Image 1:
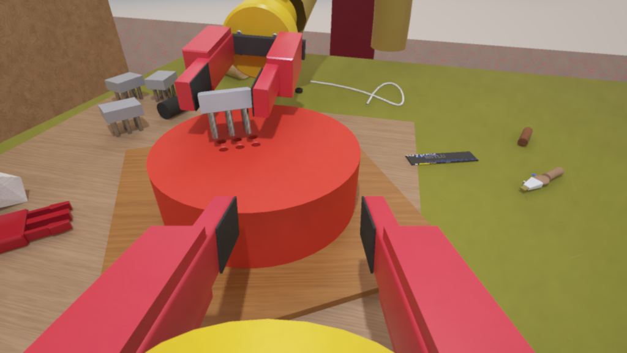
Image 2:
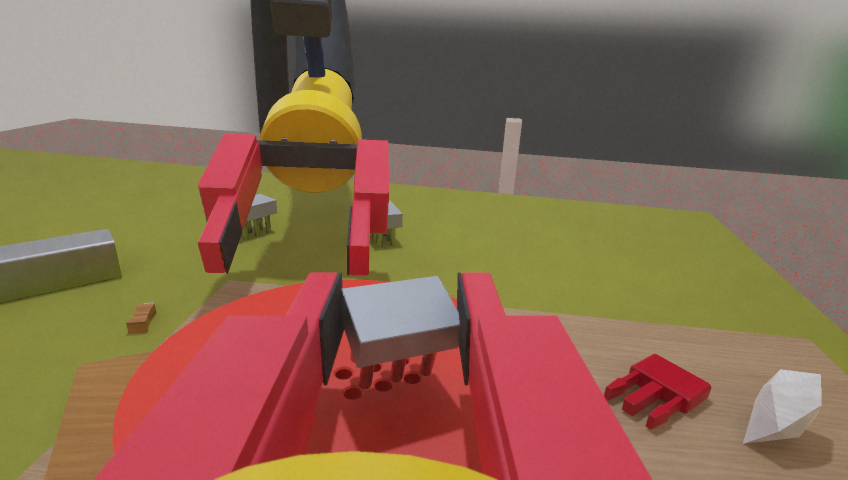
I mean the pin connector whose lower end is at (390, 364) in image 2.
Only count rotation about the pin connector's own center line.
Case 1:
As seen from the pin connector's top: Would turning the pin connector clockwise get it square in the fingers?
yes
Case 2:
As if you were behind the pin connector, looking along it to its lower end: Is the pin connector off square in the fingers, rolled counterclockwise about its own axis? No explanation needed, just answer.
yes
